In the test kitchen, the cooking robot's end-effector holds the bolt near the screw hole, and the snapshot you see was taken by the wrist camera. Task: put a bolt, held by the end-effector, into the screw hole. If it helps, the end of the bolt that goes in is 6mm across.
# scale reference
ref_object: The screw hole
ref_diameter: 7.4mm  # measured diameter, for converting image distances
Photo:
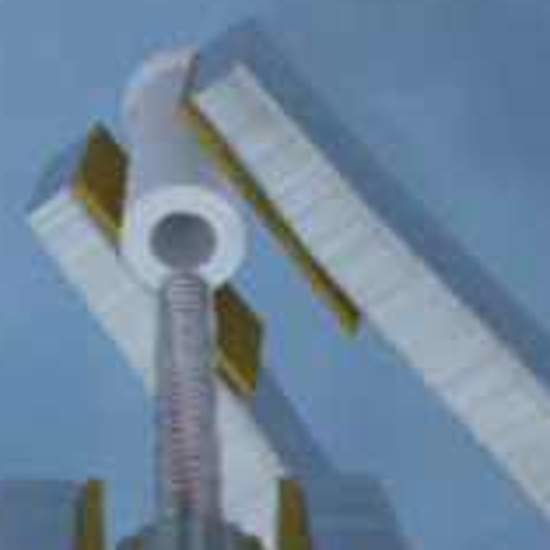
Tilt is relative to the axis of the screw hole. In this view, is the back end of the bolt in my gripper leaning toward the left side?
No

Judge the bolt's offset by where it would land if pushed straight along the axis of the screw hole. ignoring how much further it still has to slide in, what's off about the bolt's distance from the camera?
it's too close

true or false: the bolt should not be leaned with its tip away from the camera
false
